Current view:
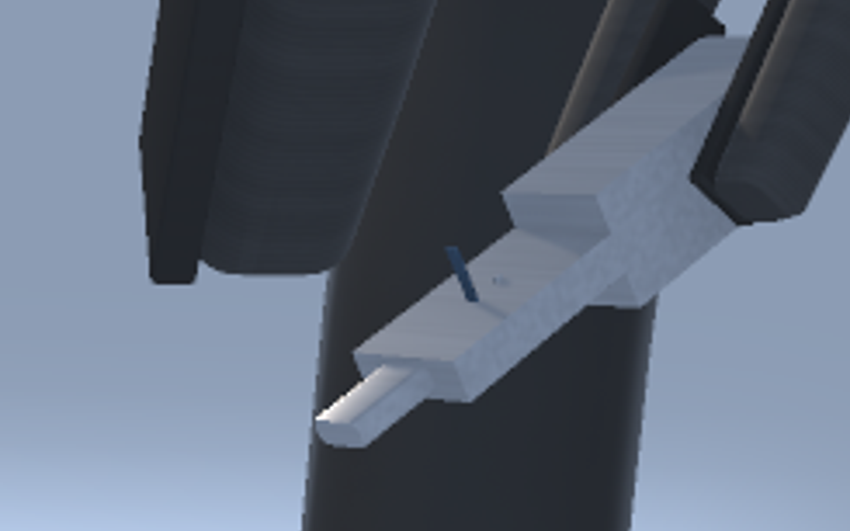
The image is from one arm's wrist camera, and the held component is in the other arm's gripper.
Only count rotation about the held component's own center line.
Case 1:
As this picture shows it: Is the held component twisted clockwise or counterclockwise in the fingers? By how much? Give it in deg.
clockwise, 4 degrees
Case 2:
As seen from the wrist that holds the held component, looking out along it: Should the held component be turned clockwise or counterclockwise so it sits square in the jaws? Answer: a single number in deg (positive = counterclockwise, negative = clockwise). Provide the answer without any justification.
-4
